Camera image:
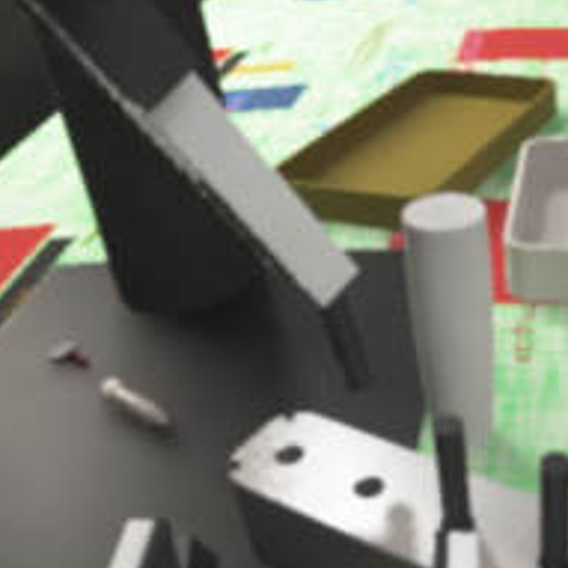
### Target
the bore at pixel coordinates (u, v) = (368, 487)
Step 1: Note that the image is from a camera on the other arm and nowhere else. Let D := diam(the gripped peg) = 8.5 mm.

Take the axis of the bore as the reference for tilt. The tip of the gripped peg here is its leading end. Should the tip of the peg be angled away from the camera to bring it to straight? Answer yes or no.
yes
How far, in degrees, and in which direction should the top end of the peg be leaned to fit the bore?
10° to the right
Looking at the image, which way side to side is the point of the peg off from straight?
Right
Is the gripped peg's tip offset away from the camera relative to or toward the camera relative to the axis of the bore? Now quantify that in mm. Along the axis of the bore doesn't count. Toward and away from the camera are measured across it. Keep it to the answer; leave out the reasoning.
Away, 12.6 mm
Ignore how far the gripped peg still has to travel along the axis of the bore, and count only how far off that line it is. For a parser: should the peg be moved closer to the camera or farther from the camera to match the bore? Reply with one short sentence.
It should be moved closer to the camera.
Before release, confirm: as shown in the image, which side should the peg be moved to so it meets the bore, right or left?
Left
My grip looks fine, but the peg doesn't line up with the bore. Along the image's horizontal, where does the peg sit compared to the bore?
To the right of it.
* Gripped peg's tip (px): (362, 386)
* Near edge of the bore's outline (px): (370, 497)
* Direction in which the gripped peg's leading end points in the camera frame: [0.30, 0.88, 0.36]
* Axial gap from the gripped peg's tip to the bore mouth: 28.3 mm
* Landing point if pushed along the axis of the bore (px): (374, 458)
